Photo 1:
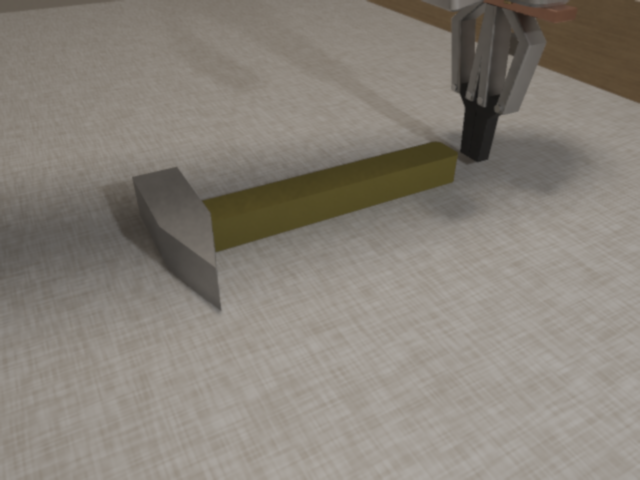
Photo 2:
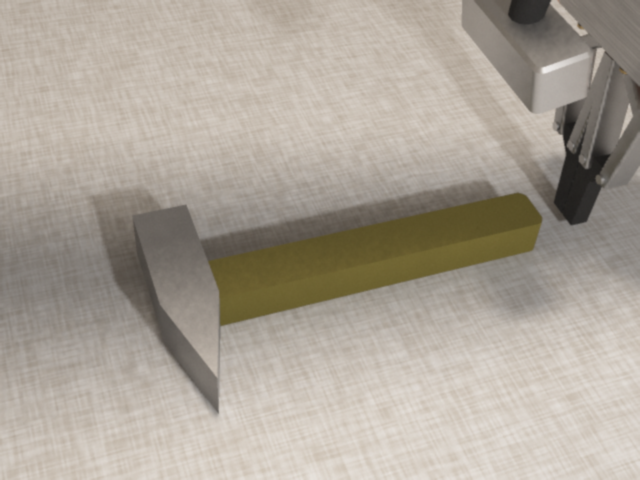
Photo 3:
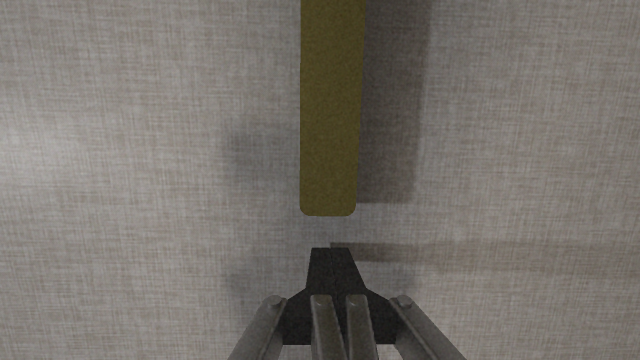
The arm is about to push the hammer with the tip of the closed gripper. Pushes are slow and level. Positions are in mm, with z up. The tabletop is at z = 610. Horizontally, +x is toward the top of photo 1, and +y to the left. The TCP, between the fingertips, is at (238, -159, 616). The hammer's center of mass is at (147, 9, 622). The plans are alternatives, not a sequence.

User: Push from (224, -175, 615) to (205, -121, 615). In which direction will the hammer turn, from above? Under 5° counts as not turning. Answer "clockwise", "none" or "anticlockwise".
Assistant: none

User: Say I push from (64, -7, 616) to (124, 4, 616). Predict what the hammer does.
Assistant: It slides, and turns counterclockwise by about 15° (seen from above).

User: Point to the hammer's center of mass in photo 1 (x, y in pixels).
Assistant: (196, 221)

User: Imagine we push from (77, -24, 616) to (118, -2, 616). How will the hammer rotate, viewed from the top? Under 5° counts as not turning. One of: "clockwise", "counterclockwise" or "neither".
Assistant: clockwise

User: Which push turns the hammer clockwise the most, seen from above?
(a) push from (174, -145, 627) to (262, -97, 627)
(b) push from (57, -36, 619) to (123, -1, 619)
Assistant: (b)

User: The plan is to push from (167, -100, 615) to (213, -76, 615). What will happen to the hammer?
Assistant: It slides, and turns counterclockwise by about 20° (seen from above).

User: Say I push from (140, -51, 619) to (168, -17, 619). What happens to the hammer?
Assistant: It slides, and turns counterclockwise by about 30° (seen from above).

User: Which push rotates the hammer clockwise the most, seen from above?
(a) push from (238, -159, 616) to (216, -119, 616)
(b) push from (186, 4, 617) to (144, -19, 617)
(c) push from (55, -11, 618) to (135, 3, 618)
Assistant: (b)

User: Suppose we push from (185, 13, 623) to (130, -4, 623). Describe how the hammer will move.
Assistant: It slides, and turns clockwise by about 20° (seen from above).

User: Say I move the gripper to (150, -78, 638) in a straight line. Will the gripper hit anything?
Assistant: Yes.

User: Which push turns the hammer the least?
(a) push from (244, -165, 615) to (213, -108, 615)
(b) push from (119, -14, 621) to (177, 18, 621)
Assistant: (a)

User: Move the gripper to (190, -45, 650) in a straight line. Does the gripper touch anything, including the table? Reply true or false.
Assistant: true

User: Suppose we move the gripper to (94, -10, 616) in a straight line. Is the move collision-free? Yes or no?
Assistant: No
